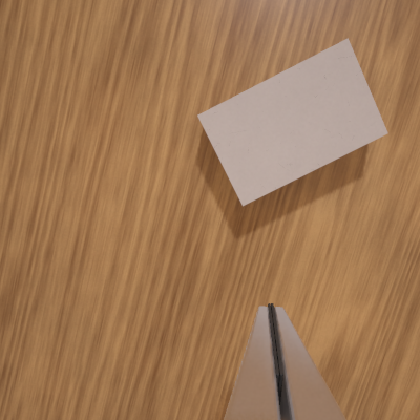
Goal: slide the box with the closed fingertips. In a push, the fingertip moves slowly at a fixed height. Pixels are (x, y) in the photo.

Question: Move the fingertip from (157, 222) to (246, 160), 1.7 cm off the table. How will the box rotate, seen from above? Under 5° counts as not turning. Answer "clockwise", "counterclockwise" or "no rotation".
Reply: no rotation

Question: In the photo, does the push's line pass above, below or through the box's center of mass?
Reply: Through it

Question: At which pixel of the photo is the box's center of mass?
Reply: (290, 128)
